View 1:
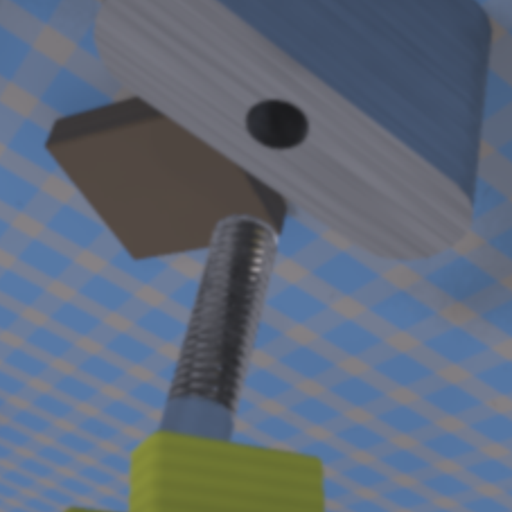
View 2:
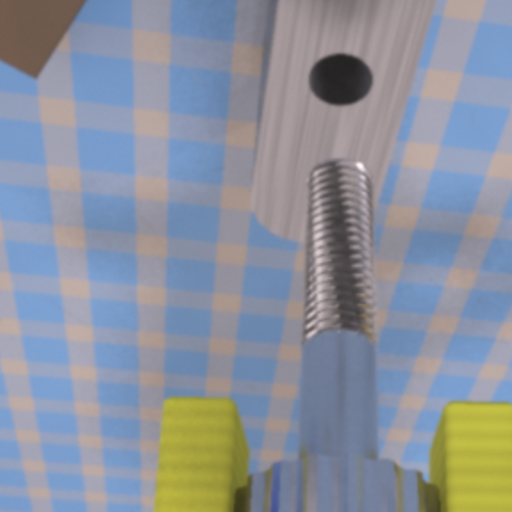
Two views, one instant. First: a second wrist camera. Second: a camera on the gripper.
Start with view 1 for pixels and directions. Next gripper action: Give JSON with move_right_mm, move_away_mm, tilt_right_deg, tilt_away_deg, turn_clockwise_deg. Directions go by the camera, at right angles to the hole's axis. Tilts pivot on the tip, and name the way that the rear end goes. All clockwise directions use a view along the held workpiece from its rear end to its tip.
{"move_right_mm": 0.2, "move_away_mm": 0.1, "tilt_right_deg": 0, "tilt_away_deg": 0, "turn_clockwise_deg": 0}
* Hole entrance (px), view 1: [277, 125]
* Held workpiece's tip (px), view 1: [246, 235]
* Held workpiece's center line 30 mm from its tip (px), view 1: [202, 405]
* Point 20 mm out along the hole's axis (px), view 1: [253, 217]
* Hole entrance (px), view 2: [340, 80]
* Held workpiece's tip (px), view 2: [340, 180]
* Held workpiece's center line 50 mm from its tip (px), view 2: [338, 479]
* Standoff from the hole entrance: 23.8 mm
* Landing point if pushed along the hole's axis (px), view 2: [340, 79]
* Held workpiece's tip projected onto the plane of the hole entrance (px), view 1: [275, 124]

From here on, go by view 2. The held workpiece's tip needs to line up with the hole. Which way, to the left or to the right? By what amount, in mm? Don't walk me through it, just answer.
0.0 mm
